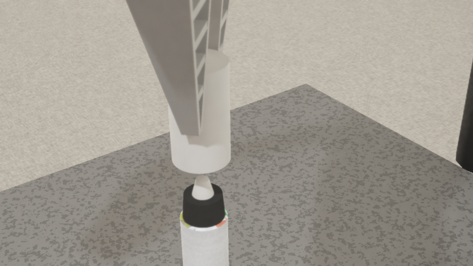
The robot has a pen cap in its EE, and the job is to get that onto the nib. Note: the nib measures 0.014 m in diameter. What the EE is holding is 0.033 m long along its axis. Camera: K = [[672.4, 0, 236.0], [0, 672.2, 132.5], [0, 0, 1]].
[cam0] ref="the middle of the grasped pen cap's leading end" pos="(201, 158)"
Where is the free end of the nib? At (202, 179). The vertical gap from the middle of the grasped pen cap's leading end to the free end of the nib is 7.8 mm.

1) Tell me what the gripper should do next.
It's lined up and straight, so push it straight on.

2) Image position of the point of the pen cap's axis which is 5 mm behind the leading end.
(200, 144)

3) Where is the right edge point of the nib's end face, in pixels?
(208, 178)

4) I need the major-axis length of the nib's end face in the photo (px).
13 px

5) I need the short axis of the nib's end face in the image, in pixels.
7 px

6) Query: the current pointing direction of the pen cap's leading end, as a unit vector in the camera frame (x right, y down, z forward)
[0.01, 0.86, 0.51]

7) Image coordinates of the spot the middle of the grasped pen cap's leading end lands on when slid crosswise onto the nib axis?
(201, 158)

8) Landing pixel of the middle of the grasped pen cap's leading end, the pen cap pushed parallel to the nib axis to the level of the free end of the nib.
(202, 179)
